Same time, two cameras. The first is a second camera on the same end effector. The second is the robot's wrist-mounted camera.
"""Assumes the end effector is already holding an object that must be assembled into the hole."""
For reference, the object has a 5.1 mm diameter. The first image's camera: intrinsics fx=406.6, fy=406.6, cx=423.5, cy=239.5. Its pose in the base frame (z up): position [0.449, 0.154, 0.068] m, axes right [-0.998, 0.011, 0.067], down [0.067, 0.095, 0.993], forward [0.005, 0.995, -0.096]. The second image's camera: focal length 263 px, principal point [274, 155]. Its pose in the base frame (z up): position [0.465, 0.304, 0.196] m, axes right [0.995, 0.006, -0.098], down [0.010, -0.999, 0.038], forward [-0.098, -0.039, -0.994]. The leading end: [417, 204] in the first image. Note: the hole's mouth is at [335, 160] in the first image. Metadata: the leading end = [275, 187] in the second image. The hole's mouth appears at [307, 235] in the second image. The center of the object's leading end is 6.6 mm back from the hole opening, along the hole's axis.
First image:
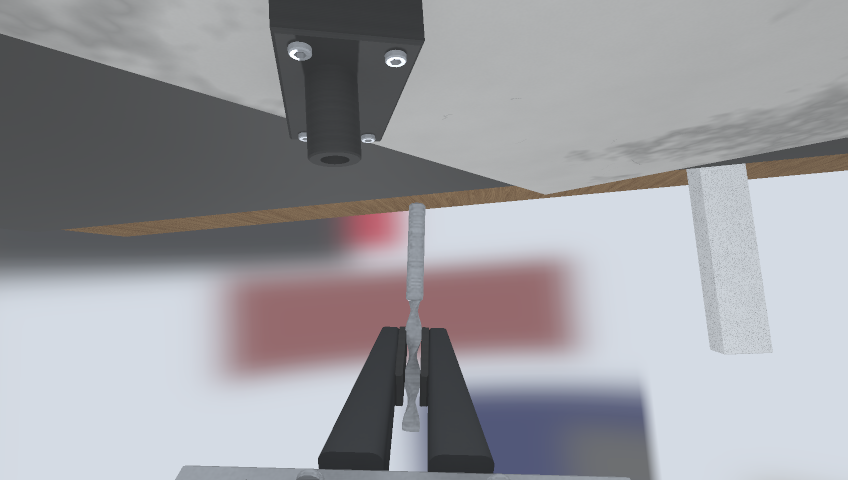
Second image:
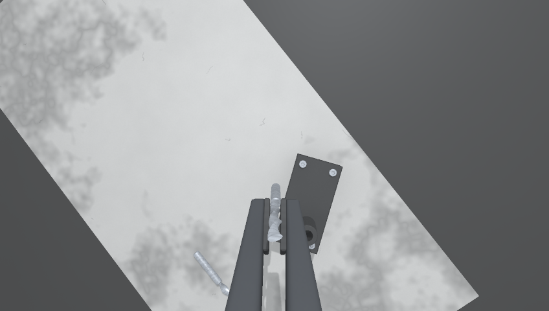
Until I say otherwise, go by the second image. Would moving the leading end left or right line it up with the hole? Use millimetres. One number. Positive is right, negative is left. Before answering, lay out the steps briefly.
Leading end at [275, 187], hole at [307, 235]
Gap along the axis ≈ 6.6 mm
Pushed straight in, it lands at [276, 185]
Its miss has a component of 30.5 px left
Scale that way ≈ 1.66 px/mm
Offset = 30.5 / 1.66 = 18.4 mm
Answer: +18.4
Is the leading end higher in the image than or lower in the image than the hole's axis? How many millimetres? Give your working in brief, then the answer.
Leading end at [275, 187], hole at [307, 235]
Gap along the axis ≈ 6.6 mm
Pushed straight in, it lands at [276, 185]
Its miss has a component of 49.5 px up in the image
Scale that way ≈ 1.64 px/mm
Offset = 49.5 / 1.64 = 30.2 mm
Answer: Higher, 30.2 mm
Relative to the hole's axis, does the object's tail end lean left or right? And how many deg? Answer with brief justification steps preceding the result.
Leading end at [275, 187]
50 mm back along its center line: [275, 219]
If it were straight, that would be at [263, 207]
The difference has a component of 11.3 px right
At about 2.53 px/mm, that's 11.3 / 2.53 = 4.5 mm
Its tail end leans asin(4.5 / 50) = 5° that way, so its leading end points left
Answer: Right, 5°
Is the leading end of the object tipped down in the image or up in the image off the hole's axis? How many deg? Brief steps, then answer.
Leading end at [275, 187]
50 mm back along its center line: [275, 219]
If it were straight, that would be at [263, 207]
The difference has a component of 12.3 px down in the image
At about 2.52 px/mm, that's 12.3 / 2.52 = 4.9 mm
Its tail end leans asin(4.9 / 50) = 6° that way, so its leading end points up in the image
Answer: Up, 6°
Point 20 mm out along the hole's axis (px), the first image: [339, 242]
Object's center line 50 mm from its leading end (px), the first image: [412, 371]
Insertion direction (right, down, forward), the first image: [-0.07, -0.99, 0.10]
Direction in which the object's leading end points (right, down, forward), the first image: [0.02, -0.98, 0.19]
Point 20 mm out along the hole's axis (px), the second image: [308, 248]
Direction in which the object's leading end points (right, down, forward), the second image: [0.01, -0.14, 0.99]
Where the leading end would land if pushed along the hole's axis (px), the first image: [415, 183]
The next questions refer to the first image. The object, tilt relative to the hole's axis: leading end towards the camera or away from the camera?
Away
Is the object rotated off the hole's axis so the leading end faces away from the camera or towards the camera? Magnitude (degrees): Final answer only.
Away, 5°
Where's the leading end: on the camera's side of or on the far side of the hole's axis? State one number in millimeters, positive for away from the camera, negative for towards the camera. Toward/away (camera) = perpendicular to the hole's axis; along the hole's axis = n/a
+28.1
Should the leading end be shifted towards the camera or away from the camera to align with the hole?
Towards
